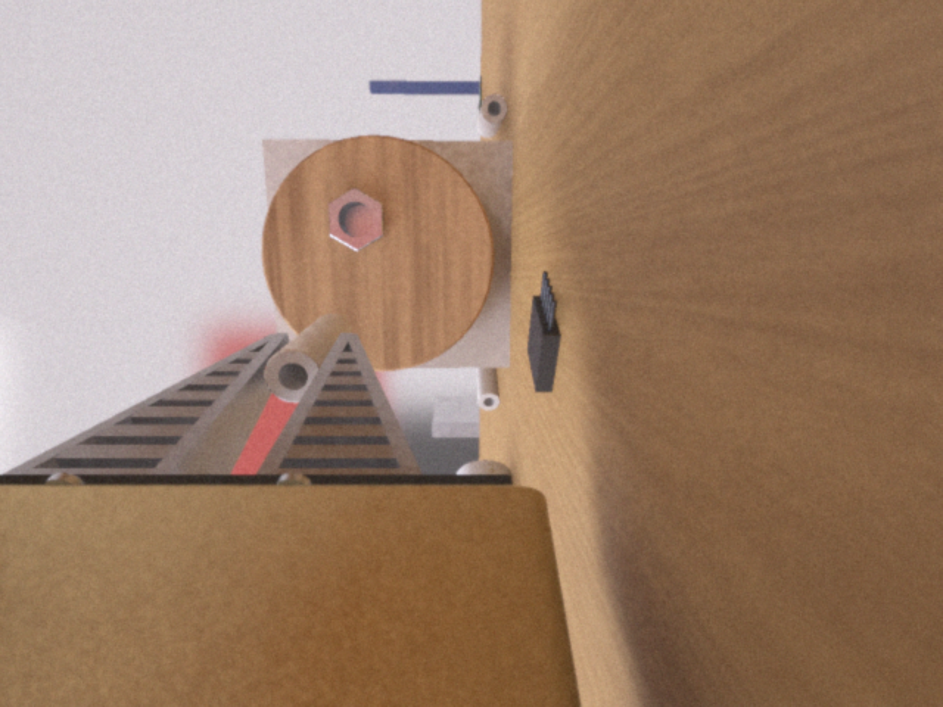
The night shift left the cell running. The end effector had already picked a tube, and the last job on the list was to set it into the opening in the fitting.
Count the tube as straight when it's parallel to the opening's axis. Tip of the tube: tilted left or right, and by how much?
Left by 5°
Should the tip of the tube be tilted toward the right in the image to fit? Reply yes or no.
yes
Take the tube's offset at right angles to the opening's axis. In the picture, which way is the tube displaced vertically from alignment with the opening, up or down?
Down
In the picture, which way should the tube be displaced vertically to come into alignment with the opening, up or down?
Up
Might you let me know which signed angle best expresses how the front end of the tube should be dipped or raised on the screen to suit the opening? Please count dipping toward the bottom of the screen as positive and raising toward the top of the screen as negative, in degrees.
+4°
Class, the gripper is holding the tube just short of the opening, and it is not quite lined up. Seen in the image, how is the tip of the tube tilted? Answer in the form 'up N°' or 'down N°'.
up 4°
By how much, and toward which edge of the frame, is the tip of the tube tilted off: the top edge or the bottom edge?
4° toward the top edge
